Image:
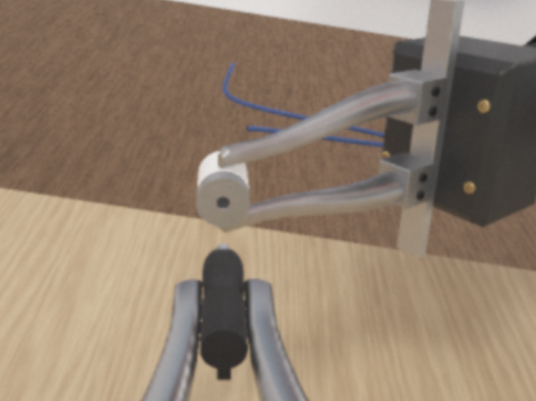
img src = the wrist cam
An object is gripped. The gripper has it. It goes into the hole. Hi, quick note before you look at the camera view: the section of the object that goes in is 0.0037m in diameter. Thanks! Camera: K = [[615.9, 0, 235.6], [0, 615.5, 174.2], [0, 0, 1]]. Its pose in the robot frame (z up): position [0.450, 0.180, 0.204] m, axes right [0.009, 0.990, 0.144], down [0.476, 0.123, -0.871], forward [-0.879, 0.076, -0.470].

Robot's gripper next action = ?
It's lined up and straight, so guide it straight in.

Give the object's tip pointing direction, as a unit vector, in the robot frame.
[-1.00, 0.00, -0.10]

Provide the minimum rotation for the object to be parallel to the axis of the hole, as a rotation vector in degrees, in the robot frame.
[0, 0, 0]

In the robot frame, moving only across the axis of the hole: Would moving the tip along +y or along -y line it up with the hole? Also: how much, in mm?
0.1 mm +y

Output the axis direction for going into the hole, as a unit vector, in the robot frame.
[-1.00, 0.00, -0.10]

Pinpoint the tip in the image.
(222, 248)

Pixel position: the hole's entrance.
(223, 203)

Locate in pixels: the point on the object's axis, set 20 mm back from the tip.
(223, 291)

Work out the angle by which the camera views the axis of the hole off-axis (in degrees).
26

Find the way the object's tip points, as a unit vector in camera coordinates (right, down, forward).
[-0.02, -0.39, 0.92]

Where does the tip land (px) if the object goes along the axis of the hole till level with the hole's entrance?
(222, 203)

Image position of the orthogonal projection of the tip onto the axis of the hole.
(223, 248)

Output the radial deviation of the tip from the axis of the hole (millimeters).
0.2
